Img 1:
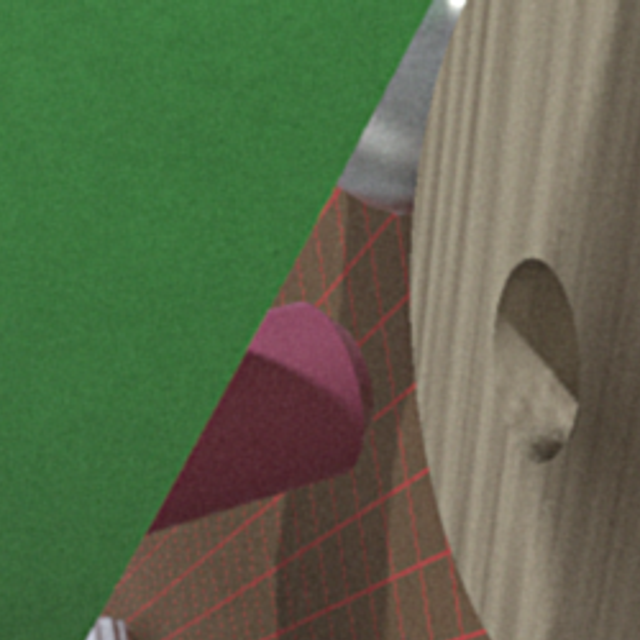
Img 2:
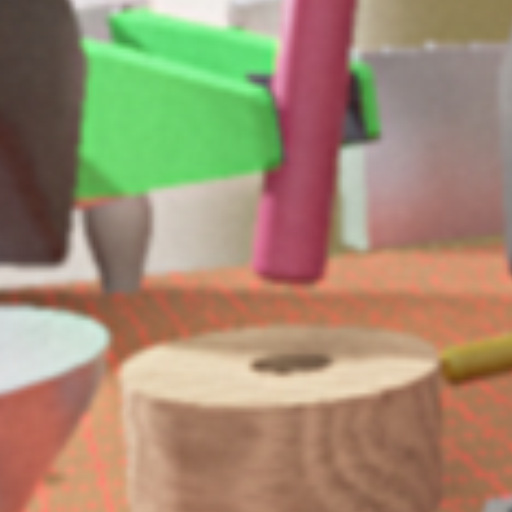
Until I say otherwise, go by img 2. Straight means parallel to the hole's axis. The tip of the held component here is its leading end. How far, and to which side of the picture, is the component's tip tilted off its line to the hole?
10° to the left
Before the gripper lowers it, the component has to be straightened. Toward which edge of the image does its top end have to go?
Left
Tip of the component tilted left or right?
Left
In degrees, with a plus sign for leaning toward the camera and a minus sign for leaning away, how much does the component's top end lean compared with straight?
-8°
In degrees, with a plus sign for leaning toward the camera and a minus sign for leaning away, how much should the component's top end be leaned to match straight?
+8°
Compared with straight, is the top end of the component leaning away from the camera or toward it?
Away
